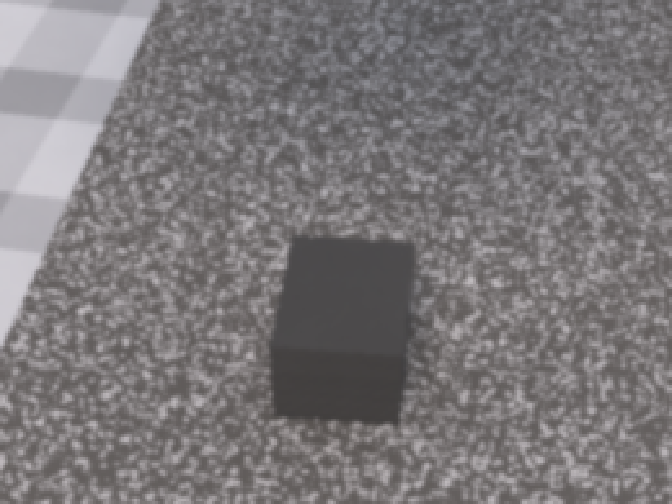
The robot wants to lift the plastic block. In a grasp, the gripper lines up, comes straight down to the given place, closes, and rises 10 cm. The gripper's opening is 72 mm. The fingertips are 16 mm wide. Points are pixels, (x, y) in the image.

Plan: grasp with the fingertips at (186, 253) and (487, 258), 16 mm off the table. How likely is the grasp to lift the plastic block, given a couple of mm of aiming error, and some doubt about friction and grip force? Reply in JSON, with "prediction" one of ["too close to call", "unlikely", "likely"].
{"prediction": "likely"}
